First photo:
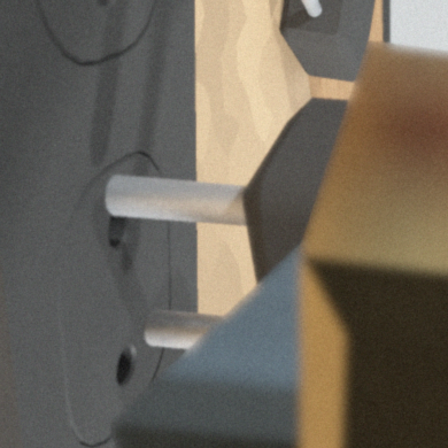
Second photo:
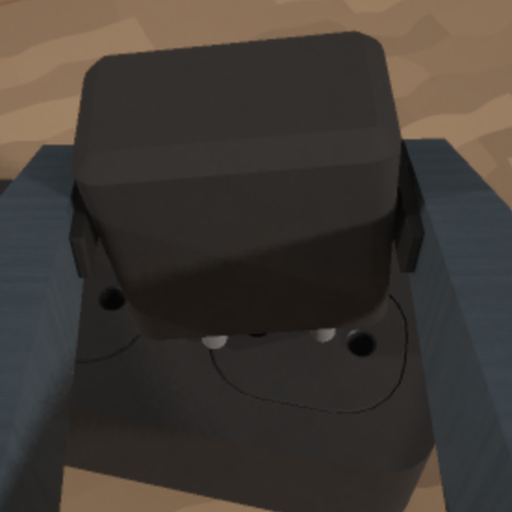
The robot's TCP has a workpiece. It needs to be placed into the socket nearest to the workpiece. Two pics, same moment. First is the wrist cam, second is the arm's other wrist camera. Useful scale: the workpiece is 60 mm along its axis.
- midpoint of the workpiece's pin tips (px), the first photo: [131, 264]
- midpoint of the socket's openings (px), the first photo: [123, 299]
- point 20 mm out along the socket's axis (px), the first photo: [284, 323]
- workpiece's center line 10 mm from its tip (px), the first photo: [216, 272]
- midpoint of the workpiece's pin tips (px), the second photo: [268, 335]
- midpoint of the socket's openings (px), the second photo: [308, 333]
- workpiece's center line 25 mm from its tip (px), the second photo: [256, 256]
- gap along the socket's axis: 3 mm
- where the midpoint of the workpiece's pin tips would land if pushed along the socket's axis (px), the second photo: [268, 343]
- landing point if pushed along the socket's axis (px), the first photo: [106, 261]
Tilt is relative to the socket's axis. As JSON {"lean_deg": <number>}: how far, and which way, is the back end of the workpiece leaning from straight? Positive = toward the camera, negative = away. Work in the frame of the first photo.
{"lean_deg": 4}
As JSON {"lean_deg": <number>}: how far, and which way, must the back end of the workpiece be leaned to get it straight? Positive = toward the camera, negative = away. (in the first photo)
{"lean_deg": -4}
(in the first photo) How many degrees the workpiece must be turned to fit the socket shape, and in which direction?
13° clockwise
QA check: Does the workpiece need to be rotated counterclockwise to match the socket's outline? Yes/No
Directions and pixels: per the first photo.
No
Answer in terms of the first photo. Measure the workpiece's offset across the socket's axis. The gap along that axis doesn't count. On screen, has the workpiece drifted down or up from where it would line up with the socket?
Up
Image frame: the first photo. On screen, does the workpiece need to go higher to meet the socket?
No
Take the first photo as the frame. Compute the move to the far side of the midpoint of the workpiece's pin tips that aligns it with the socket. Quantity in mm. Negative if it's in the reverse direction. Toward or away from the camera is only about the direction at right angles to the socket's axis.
6
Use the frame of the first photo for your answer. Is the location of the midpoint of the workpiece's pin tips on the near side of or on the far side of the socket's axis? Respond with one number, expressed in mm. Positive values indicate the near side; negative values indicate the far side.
6
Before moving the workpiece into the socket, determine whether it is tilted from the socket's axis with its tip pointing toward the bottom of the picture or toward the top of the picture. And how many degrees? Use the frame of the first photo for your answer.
down, 3 degrees
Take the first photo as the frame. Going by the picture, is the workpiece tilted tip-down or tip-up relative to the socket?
tip-down
